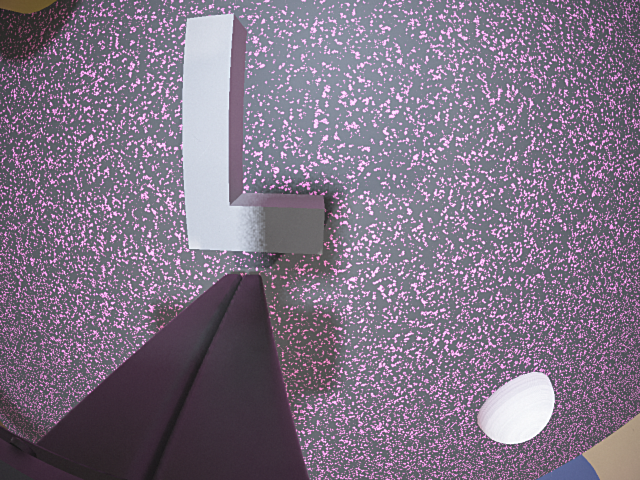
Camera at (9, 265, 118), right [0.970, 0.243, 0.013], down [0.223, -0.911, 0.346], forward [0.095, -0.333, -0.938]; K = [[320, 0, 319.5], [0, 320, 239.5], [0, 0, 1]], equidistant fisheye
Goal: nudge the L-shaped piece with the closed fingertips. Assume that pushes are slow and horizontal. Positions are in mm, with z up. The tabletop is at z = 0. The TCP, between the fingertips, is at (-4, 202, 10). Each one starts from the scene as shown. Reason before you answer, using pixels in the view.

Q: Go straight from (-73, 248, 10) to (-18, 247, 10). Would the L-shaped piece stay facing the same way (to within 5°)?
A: Center of mass: (232, 157)
Path: (100, 135) to (225, 159)
Looking along the push, its line passes 1 mm right of the center of mass.
That leaves almost no lever to turn it.
Answer: Yes.

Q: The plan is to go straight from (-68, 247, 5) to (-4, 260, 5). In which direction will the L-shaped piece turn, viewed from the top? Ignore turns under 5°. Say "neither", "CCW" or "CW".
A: Center of mass: (232, 157)
Path: (117, 138) to (274, 132)
Looking along the push, its line passes 9 mm left of the center of mass.
Pushing on the left turns it clockwise.
Answer: CW

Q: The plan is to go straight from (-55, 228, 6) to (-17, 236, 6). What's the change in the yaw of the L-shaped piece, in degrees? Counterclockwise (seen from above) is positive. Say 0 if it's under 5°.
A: Center of mass: (232, 157)
Path: (136, 189) to (228, 189)
Looking along the push, its line passes 12 mm right of the center of mass.
Pushing on the right turns it counterclockwise.
Answer: 25

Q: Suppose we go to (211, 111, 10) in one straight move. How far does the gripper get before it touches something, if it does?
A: Path of the gripper's tip: (243, 282) to (528, 436)
Height above the table: 10 mm to 10 mm
After 160 mm, a finger hits the dome at (491, 417).
Answer: About 160 mm

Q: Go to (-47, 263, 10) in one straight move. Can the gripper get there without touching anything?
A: Path of the gripper's tip: (243, 282) to (161, 103)
Height above the table: 10 mm to 10 mm
After 15 mm, a finger hits the L-shaped piece at (239, 249).
Answer: No

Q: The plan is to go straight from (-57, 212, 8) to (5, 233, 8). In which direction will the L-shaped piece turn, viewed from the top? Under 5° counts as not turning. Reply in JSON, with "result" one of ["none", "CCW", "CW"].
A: Center of mass: (232, 157)
Path: (128, 227) to (281, 211)
Looking along the push, its line passes 21 mm right of the center of mass.
Pushing on the right turns it counterclockwise.
Answer: {"result": "CCW"}

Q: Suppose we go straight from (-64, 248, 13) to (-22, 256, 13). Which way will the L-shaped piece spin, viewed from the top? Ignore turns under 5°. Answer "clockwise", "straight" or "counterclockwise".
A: Center of mass: (232, 157)
Path: (113, 139) to (218, 132)
Looking along the push, its line passes 9 mm left of the center of mass.
Pushing on the left turns it clockwise.
Answer: clockwise

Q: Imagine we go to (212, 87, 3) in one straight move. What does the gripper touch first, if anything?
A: Path of the gripper's tip: (243, 282) to (509, 448)
Height above the table: 10 mm to 3 mm
After 172 mm, a finger hits the dome at (483, 426).
Answer: The dome
